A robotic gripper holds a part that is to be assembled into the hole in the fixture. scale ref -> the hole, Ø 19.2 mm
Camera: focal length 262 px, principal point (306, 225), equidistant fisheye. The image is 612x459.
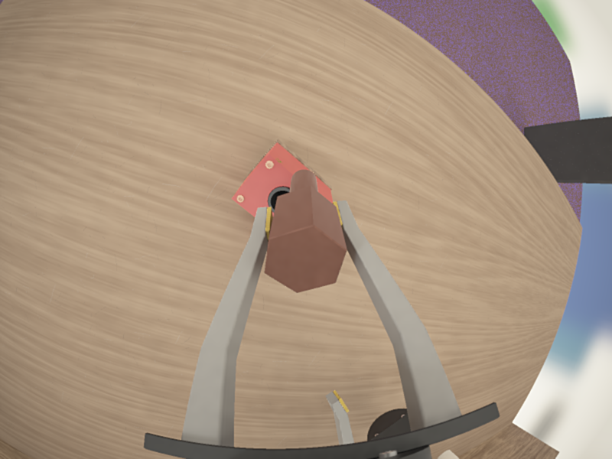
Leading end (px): (303, 181)
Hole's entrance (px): (282, 202)
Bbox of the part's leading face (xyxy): [291, 169, 316, 193]
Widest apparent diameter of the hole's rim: 25 px
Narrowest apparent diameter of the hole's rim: 23 px
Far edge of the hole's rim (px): (281, 213)
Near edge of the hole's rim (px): (284, 190)
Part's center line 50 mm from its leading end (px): (304, 212)
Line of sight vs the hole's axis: 24°
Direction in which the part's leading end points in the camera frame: [-0.01, -0.50, 0.87]
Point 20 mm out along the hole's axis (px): (280, 213)

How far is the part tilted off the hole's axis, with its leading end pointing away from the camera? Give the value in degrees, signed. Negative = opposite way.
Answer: -1

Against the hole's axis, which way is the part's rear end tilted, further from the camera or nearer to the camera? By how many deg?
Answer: Further, 1°

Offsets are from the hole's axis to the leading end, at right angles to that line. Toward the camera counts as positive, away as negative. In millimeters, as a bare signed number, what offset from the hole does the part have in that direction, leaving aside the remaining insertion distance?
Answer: 19.5

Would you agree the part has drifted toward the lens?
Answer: Yes
